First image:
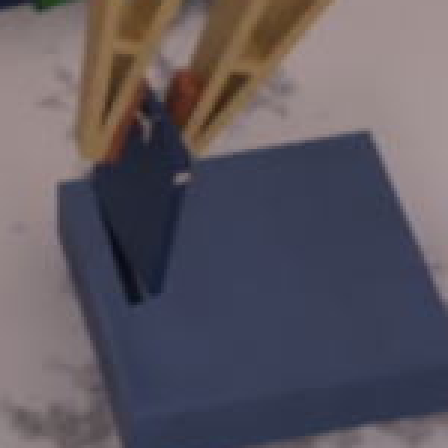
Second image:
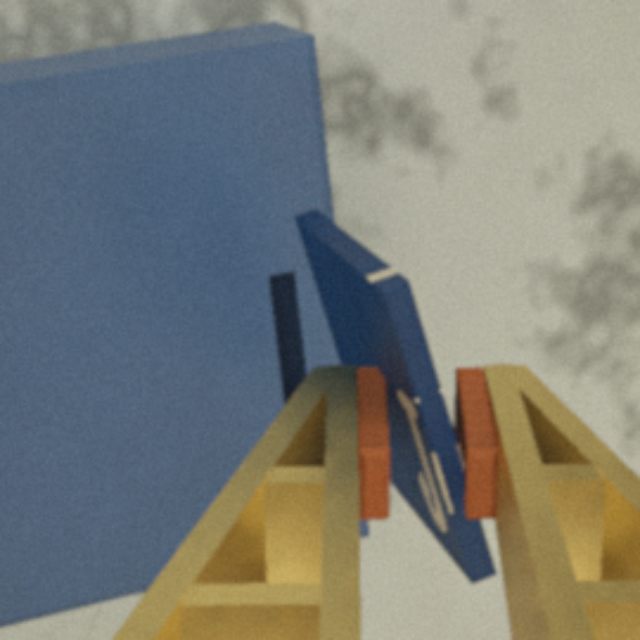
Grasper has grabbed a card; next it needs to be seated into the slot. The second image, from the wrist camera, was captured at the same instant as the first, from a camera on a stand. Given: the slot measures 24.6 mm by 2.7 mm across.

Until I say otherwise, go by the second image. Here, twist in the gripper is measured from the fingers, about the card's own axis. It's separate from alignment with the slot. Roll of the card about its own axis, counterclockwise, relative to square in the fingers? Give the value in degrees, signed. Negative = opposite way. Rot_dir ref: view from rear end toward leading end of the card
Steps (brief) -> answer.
Across its leading end, its midline runs from (332, 338) to (353, 331)
Square in the fingers, that would run from (331, 335) to (354, 334)
So it's rolled about 17° counterclockwise
=> 17

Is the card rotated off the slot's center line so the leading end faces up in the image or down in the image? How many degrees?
down, 3°

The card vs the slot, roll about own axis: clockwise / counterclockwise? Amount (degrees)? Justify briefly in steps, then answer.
Across its leading end, its midline runs from (332, 338) to (353, 331)
Matched to the slot, that would run from (331, 337) to (354, 333)
So it's rolled about 10° counterclockwise
=> counterclockwise, 10°

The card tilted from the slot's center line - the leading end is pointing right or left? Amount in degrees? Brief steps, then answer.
Leading end at (343, 335)
30 mm back along its center line: (434, 429)
If it were straight, that would be at (471, 444)
The difference has a component of 36.4 px left
At about 12.53 px/mm, that's 36.4 / 12.53 = 2.9 mm
Its rear end leans asin(2.9 / 30) = 6° that way, so its leading end points right
=> right, 6°

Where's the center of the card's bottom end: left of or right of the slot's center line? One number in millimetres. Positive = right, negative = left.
0.7

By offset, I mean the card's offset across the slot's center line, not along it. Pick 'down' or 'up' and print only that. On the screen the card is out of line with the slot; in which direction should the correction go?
down

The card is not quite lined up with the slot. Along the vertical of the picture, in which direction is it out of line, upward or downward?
Upward

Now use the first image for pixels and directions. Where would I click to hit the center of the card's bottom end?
(124, 239)

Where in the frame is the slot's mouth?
(119, 248)

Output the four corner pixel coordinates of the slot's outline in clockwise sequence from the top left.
(94, 196), (109, 194), (145, 302), (129, 305)

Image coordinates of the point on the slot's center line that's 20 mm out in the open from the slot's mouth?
(122, 164)

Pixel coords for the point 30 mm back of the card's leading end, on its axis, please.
(151, 109)

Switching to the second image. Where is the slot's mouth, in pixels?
(295, 391)

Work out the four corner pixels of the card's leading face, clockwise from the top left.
(293, 216), (315, 208), (390, 448), (369, 456)

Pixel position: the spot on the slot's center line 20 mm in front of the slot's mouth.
(362, 460)

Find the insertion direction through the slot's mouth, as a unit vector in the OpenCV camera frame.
[-0.34, -0.24, 0.91]

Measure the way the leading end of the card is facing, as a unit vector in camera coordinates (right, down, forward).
[-0.24, -0.20, 0.95]

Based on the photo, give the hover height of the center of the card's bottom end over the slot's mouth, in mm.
12.7 mm

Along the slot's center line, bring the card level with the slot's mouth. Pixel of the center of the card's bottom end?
(301, 299)

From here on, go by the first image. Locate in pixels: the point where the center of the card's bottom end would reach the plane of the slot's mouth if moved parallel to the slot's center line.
(122, 291)
